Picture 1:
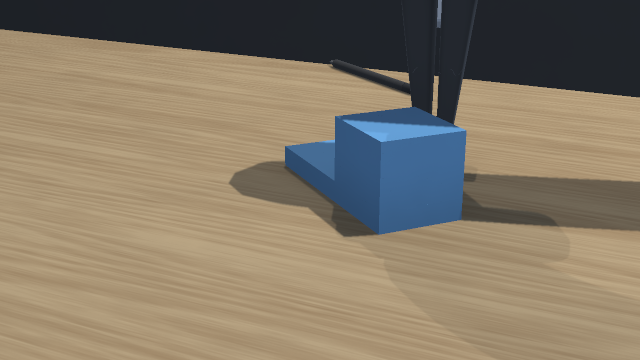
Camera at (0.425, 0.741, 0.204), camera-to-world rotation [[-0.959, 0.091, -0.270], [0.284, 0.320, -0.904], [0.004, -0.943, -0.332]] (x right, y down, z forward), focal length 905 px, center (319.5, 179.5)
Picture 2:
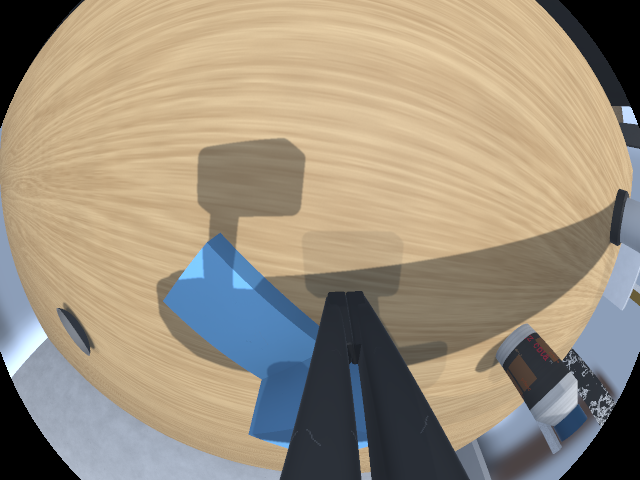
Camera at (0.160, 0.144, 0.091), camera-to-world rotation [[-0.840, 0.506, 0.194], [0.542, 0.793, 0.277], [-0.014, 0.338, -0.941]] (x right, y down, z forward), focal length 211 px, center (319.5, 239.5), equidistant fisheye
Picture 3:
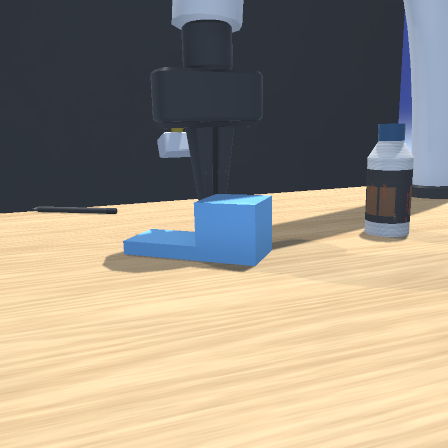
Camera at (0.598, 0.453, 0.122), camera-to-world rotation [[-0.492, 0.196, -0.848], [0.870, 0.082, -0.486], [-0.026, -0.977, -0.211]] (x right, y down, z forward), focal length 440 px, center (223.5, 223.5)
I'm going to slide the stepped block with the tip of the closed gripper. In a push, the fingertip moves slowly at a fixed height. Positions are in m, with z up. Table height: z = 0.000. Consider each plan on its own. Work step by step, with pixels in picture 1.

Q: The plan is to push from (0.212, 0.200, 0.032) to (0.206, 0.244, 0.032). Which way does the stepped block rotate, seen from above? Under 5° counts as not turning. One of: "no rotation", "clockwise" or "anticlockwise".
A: Center of mass: (383, 167)
Path: (393, 134) to (428, 152)
Looking along the push, its line passes 0.026 m left of the center of mass.
Pushing on the left turns it clockwise.
Answer: clockwise

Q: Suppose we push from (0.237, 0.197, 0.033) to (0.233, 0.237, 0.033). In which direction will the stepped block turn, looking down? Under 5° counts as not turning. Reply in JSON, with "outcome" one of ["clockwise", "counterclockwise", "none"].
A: Center of mass: (383, 167)
Path: (357, 134) to (383, 151)
The line of the push goes through the center of mass.
That leaves almost no lever to turn it.
Answer: {"outcome": "none"}

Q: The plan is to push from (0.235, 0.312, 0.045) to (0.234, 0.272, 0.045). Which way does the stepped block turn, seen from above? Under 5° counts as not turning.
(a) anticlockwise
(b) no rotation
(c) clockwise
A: Center of mass: (383, 167)
Path: (428, 172) to (404, 150)
Looking along the push, its line passes 0.001 m right of the center of mass.
That leaves almost no lever to turn it.
Answer: b

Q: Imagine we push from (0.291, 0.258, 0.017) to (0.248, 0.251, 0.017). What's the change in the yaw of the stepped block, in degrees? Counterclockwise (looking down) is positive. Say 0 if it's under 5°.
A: Center of mass: (383, 167)
Path: (303, 196) to (367, 186)
Looking along the push, its line passes 0.012 m right of the center of mass.
Pushing on the right turns it counterclockwise.
Answer: 14

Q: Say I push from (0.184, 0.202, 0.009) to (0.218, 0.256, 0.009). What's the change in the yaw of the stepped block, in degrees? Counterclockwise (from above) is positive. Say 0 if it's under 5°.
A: Center of mass: (383, 167)
Path: (432, 164) to (416, 195)
Looking along the push, its line passes 0.023 m left of the center of mass.
Pushing on the left turns it clockwise.
Answer: -24

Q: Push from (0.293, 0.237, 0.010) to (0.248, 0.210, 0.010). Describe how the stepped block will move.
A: Center of mass: (383, 167)
Path: (291, 196) to (347, 175)
Looking along the push, its line passes 0.031 m left of the center of mass.
Pushing on the left turns it clockwise.
Answer: It slides, and turns clockwise by about 30° (seen from above).

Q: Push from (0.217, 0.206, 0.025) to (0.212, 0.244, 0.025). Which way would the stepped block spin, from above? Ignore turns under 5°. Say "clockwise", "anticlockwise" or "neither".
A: Center of mass: (383, 167)
Path: (389, 148) to (419, 164)
Looking along the push, its line passes 0.020 m left of the center of mass.
Pushing on the left turns it clockwise.
Answer: clockwise
